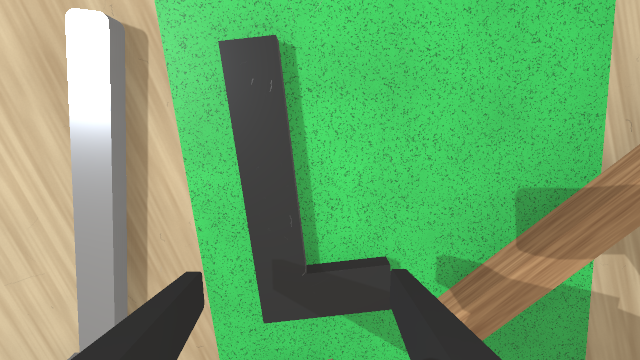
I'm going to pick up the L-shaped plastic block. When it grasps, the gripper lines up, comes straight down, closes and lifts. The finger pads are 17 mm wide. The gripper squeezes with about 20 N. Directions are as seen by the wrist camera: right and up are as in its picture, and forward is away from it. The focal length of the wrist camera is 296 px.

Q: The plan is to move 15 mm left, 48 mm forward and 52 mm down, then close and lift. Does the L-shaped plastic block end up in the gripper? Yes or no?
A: No

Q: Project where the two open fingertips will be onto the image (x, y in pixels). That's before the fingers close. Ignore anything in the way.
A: [210, 348] and [345, 346]

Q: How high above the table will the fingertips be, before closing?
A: 8 mm

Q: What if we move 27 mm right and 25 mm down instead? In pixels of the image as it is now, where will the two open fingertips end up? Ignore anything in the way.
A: [268, 349] and [454, 346]
